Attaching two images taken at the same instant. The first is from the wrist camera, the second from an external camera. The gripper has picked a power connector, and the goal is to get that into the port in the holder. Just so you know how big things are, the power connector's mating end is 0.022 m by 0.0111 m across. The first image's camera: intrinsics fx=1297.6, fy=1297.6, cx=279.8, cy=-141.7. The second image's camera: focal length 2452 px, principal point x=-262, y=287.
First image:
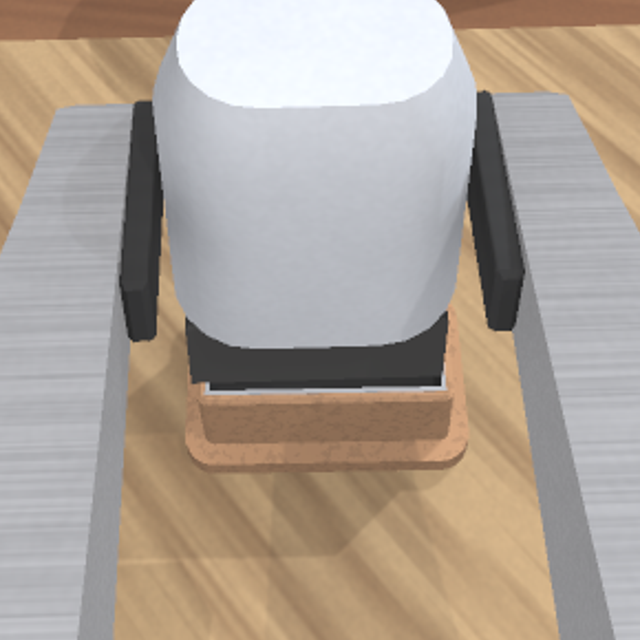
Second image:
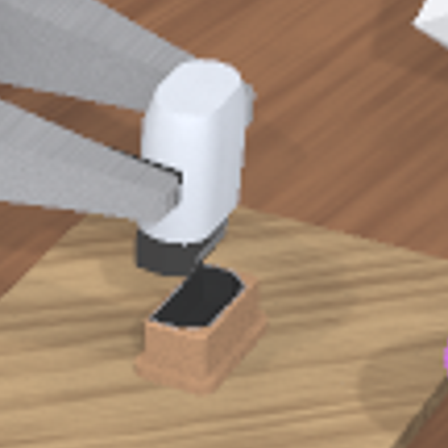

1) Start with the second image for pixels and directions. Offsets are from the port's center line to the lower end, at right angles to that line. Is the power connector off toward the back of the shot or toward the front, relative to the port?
Toward the back
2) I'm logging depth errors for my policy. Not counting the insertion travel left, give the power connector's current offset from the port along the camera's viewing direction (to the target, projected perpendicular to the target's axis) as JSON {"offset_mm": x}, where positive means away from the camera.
{"offset_mm": 3}
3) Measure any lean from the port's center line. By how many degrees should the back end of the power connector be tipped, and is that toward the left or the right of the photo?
4.7°, toward the left.
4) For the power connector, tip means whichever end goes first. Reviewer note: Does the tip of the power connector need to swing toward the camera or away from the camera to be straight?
The tip needs to swing 3.9° toward the camera.
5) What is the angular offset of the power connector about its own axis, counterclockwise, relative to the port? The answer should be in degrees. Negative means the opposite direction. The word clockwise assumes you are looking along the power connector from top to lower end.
1.3
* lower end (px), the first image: x=314, y=324
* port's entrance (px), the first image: x=323, y=331
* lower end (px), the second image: x=184, y=246
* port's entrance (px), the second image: x=201, y=298
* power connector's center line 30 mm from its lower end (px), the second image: x=194, y=122
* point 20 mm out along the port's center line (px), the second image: x=200, y=214
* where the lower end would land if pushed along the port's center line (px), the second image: x=184, y=291
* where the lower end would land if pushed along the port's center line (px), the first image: x=316, y=373
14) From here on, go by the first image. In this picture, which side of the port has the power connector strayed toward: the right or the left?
It has strayed toward the left.
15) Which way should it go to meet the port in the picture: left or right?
Right
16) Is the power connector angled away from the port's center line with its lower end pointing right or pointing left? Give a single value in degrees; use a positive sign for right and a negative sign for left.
-1.3
